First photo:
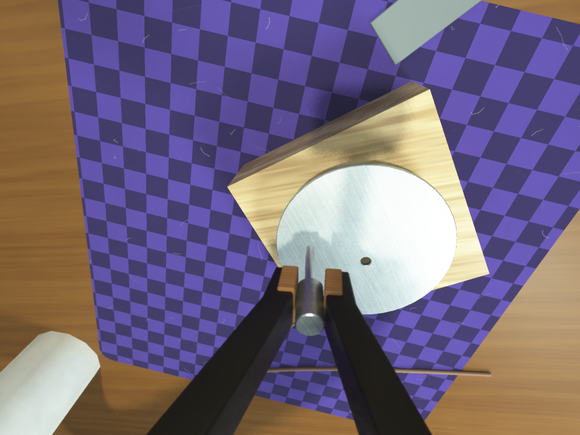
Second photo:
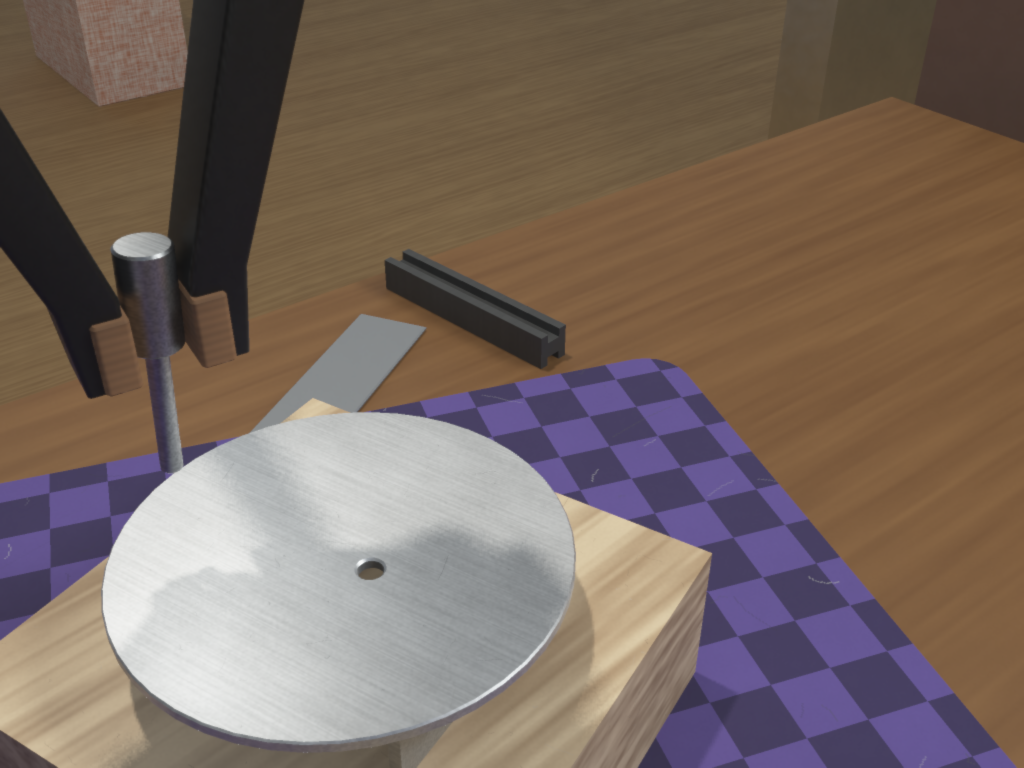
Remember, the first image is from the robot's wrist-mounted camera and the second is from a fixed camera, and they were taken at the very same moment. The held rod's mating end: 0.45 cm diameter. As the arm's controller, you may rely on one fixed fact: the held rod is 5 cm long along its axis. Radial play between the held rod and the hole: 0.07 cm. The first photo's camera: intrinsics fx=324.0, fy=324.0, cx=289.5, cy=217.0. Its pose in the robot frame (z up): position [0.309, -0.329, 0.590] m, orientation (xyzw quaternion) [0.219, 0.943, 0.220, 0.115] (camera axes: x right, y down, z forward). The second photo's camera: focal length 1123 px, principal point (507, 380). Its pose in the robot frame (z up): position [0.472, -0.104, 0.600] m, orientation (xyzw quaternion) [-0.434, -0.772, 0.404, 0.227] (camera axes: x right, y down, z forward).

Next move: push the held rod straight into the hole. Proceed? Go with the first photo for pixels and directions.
Not yet. Swing the held rod's rear end 4 degrees left, pivoting on its tip. Shift the held rod 29.2 mm right and 25.5 mm farther from the camera. Then slide it straight in.
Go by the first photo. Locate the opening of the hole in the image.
(365, 261)
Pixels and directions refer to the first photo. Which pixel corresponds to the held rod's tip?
(310, 248)
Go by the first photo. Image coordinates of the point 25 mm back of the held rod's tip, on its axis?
(310, 281)
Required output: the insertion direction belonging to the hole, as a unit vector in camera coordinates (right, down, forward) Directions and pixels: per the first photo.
[0.12, -0.47, 0.88]
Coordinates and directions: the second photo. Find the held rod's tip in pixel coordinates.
(172, 468)
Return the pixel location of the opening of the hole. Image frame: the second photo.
(370, 568)
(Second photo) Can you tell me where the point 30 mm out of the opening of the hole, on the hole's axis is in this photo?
(359, 458)
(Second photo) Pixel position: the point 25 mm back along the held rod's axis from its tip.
(158, 363)
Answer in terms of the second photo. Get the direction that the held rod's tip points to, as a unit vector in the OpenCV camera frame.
[-0.06, 0.84, 0.54]
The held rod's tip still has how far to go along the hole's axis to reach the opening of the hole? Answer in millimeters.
24.6 mm
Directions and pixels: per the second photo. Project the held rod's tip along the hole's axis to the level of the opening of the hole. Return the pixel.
(191, 557)
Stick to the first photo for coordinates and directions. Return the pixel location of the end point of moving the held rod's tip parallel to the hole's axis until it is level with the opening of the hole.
(313, 224)
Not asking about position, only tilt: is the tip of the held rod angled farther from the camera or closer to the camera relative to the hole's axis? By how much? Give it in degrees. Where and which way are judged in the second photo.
1 degree closer
